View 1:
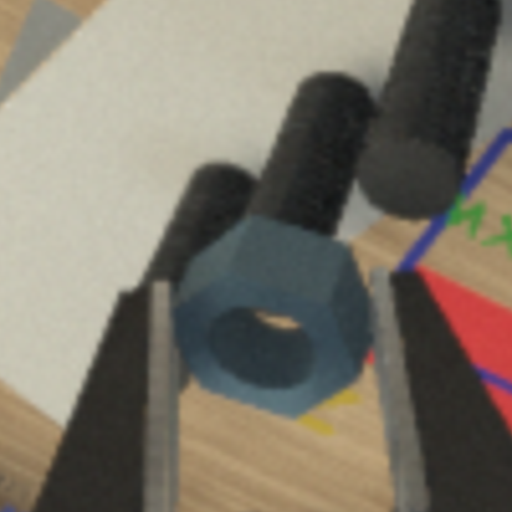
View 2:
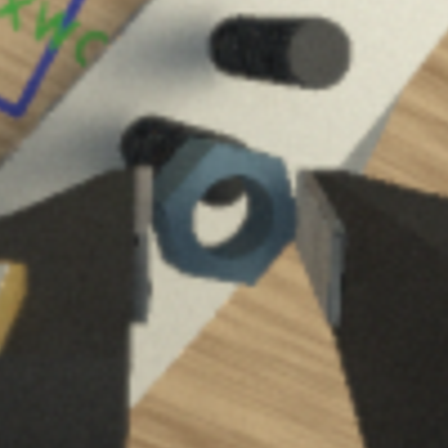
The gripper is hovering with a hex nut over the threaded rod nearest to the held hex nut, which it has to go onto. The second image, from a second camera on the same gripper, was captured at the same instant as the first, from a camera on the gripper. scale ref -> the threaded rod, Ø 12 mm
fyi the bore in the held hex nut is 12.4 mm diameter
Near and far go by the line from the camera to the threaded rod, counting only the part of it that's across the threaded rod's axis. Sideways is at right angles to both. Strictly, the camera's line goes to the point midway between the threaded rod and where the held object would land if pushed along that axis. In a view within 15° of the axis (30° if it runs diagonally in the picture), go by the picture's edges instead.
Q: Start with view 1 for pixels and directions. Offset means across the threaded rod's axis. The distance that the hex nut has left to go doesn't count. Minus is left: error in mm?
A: 2 mm
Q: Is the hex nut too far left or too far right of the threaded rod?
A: right
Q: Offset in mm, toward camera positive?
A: 5 mm
